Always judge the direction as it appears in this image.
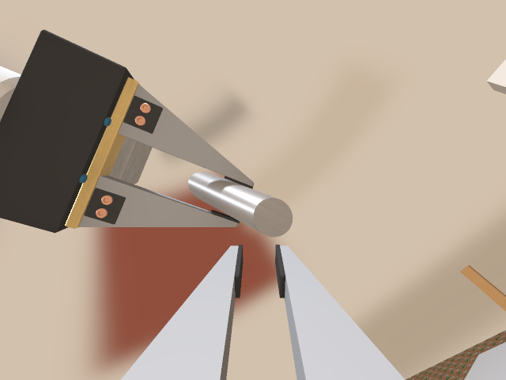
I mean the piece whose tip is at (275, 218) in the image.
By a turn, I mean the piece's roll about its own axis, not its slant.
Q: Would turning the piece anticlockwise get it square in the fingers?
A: yes
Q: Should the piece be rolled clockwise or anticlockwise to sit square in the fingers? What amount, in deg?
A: anticlockwise, 5 degrees
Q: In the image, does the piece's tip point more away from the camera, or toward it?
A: toward
